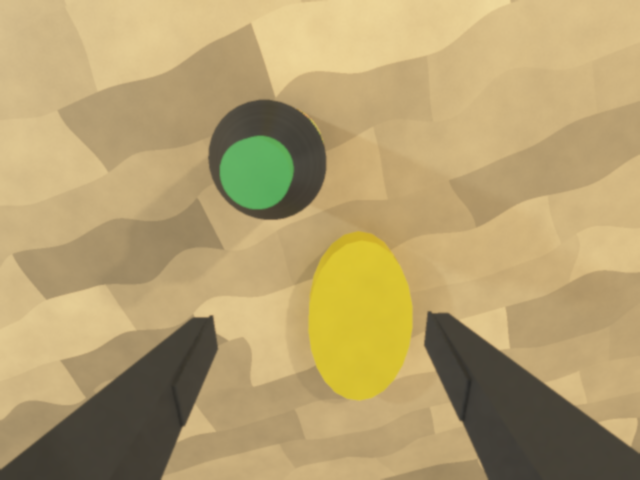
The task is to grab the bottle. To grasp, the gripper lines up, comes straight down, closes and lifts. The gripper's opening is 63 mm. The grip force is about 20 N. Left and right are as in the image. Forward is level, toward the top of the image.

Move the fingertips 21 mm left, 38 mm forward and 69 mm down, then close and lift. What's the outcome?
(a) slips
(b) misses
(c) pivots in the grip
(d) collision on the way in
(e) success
e

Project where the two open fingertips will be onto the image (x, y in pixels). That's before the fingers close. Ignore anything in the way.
(204, 169) and (342, 167)

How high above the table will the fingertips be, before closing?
98 mm

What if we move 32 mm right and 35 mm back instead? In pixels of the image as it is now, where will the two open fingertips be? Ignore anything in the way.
(323, 417) and (509, 414)

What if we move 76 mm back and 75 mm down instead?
(266, 364) and (372, 362)

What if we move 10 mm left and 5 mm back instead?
(185, 345) and (391, 341)

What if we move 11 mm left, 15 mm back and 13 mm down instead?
(199, 346) and (378, 343)

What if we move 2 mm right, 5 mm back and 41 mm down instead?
(250, 283) and (399, 280)

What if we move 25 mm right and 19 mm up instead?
(296, 378) and (550, 373)

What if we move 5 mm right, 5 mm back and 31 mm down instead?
(252, 293) and (411, 290)

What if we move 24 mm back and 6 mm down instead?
(228, 380) and (412, 376)
